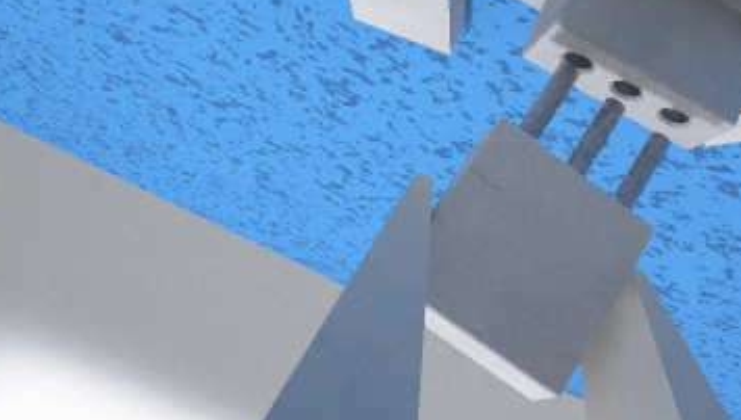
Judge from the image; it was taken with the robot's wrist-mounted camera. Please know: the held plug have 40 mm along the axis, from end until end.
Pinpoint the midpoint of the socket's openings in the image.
(626, 91)

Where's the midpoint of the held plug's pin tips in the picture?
(615, 105)

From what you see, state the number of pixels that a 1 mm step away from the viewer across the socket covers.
3.4

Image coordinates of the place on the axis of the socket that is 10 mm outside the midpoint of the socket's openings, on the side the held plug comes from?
(601, 152)

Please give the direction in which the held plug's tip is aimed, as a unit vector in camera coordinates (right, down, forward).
[0.51, -0.79, 0.34]

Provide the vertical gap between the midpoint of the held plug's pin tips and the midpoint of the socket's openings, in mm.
2.9 mm

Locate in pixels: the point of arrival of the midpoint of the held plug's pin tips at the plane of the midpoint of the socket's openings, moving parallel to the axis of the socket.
(622, 87)

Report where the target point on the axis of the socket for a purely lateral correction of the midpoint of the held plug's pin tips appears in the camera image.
(619, 108)

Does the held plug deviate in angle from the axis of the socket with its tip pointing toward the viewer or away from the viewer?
away

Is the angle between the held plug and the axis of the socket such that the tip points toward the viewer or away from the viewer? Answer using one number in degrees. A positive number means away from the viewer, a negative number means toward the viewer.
3.1

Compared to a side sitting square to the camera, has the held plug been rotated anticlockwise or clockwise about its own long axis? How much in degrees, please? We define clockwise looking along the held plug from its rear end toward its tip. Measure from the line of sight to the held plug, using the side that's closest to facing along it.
clockwise, 11.2 degrees
